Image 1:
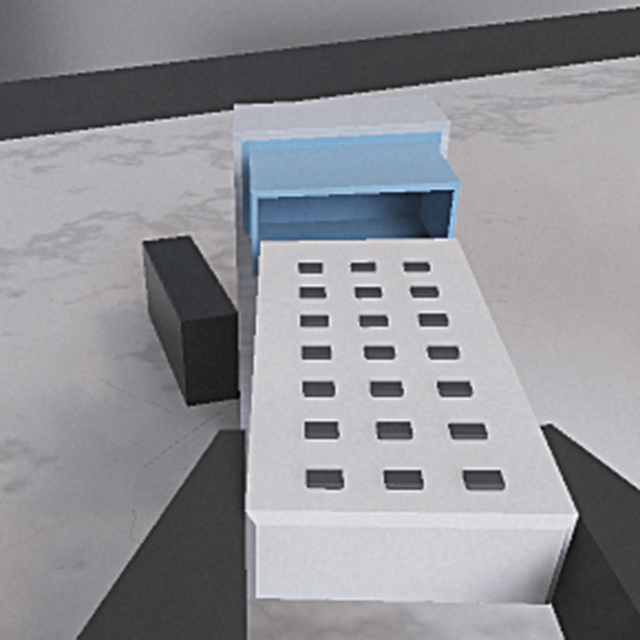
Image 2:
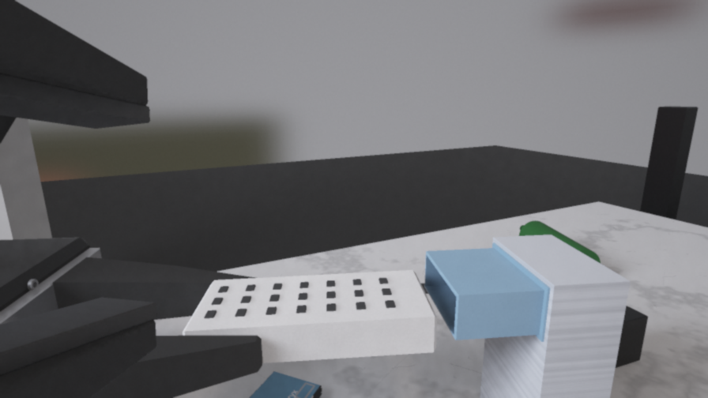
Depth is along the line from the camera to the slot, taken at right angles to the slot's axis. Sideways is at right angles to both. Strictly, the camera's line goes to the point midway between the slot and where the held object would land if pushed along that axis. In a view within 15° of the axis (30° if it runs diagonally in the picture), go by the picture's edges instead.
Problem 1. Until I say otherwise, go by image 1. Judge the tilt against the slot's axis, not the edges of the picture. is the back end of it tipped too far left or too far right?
left

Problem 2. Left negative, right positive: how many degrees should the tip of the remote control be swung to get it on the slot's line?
-2.4°

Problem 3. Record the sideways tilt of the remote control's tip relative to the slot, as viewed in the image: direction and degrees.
Right, 2.4°

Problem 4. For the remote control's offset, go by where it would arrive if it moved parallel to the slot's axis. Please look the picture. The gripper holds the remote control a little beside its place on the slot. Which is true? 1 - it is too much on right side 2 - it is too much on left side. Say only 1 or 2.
2

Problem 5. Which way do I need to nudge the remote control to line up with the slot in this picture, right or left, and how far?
Right, 2 mm

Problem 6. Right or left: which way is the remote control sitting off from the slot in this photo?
left

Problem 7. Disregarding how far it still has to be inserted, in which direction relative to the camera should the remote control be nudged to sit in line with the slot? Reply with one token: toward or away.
toward

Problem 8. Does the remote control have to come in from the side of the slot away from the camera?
Yes
